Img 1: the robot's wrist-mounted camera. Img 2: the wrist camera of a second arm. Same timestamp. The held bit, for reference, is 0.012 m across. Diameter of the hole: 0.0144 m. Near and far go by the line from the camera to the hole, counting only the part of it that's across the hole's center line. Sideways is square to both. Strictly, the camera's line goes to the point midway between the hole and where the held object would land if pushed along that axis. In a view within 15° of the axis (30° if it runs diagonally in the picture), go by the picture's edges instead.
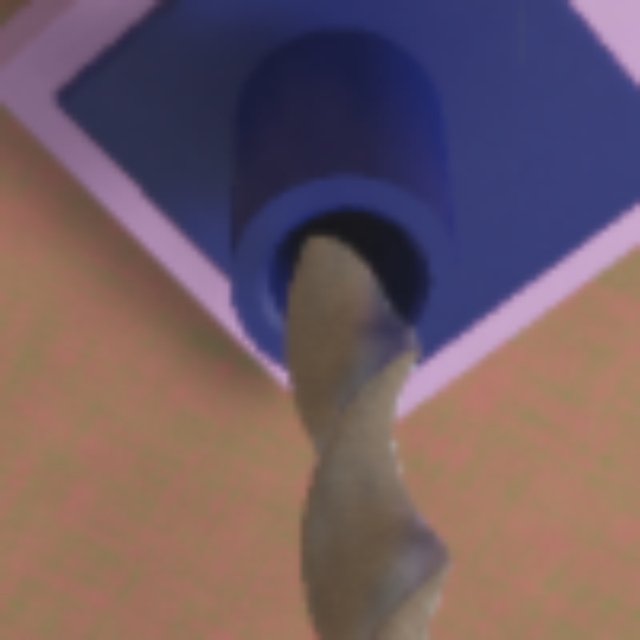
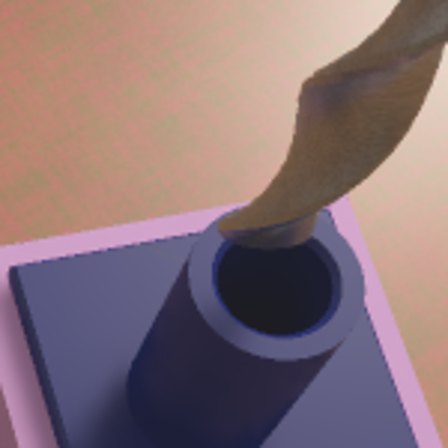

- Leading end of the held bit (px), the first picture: (345, 286)
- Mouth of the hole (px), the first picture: (344, 283)
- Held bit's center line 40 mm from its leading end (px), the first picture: (375, 561)
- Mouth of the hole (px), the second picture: (276, 280)
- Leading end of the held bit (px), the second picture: (265, 229)
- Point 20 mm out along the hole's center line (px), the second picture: (333, 192)
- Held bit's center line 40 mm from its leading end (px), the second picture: (425, 11)
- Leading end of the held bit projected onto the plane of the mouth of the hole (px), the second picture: (243, 265)
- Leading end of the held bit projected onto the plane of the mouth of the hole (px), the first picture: (344, 241)
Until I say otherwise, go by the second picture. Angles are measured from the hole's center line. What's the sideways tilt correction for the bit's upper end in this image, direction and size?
Left, 3°
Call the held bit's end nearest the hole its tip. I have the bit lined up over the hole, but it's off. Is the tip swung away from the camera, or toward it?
Toward the camera.
